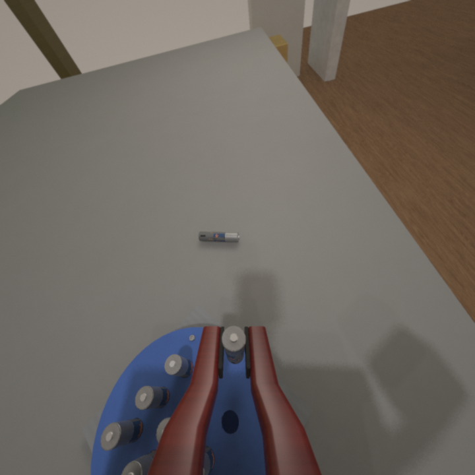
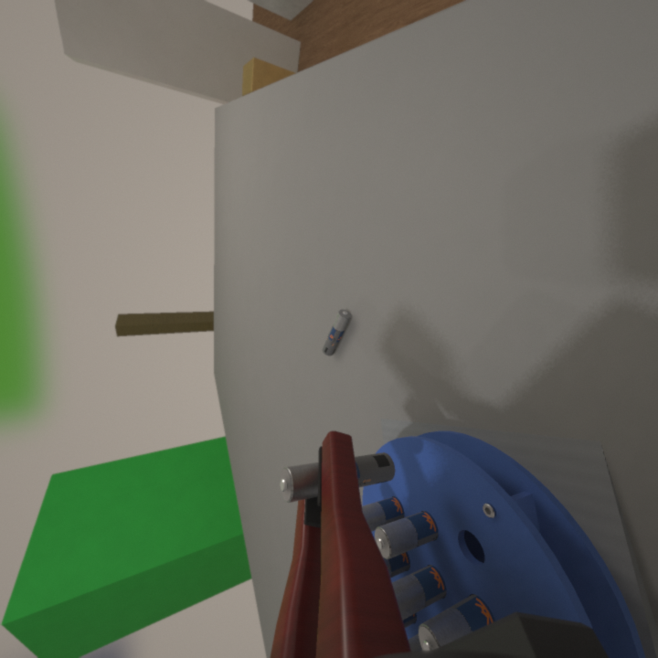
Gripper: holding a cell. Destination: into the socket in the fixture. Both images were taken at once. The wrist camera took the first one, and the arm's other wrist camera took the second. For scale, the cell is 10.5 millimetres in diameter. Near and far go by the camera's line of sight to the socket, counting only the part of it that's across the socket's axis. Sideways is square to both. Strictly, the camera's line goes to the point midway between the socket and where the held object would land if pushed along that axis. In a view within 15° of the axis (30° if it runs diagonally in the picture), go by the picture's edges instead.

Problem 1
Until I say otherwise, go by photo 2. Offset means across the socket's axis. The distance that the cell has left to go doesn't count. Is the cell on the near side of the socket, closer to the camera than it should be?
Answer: No
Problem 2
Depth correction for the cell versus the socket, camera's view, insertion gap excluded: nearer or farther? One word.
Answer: nearer
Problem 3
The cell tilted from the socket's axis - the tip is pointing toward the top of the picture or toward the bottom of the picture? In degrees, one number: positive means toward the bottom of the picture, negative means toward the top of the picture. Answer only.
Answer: 1
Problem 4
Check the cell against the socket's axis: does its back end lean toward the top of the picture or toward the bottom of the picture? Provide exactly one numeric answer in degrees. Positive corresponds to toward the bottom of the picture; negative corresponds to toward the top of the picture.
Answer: -1
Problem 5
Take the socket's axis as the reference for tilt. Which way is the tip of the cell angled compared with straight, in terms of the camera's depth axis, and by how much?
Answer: Away from the camera, 5°
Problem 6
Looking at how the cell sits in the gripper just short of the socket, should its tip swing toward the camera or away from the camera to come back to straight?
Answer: Its tip should swing 5° toward the camera.
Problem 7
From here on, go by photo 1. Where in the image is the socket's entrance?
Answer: (229, 422)
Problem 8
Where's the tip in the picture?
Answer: (235, 354)
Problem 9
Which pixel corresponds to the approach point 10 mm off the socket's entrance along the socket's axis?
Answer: (227, 423)
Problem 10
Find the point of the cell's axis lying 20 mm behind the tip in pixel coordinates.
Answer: (234, 348)
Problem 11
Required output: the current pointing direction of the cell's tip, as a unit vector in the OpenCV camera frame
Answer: [0.02, 0.61, 0.79]
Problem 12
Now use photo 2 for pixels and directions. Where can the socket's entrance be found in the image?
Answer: (470, 547)
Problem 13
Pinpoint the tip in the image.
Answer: (386, 466)
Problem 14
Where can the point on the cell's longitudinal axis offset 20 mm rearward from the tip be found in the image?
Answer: (345, 473)
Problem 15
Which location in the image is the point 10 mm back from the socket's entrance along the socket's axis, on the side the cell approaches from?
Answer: (451, 556)
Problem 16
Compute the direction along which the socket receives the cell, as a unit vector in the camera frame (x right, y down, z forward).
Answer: [0.90, 0.02, 0.44]
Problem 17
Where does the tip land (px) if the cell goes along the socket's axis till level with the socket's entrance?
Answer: (425, 457)
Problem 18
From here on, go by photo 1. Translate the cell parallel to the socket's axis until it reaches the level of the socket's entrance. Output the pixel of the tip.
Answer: (238, 359)
